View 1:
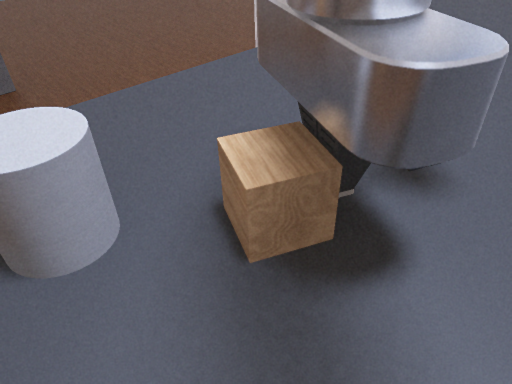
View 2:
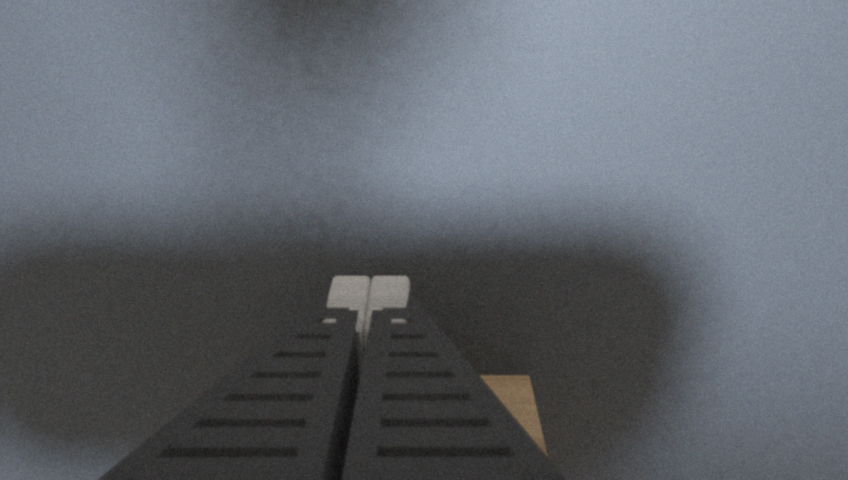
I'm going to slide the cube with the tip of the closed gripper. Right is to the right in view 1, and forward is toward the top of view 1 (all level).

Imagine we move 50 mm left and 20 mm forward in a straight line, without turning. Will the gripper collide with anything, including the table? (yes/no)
yes
